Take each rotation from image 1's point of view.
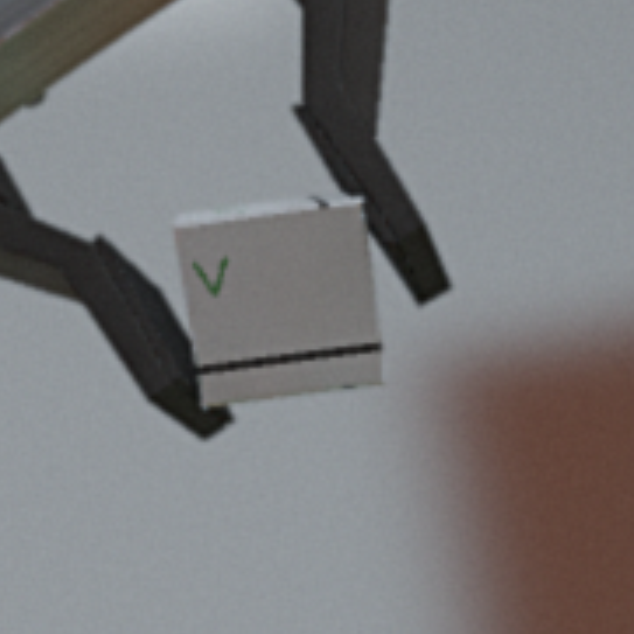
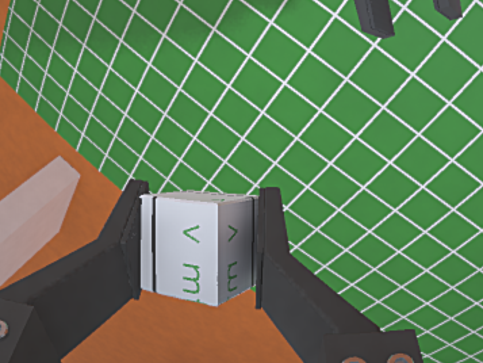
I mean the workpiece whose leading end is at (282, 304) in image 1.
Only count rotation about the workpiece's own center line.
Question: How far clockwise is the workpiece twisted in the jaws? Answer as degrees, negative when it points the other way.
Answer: 25.0
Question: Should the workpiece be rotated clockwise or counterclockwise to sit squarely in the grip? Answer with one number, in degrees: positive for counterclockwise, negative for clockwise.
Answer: 25.0
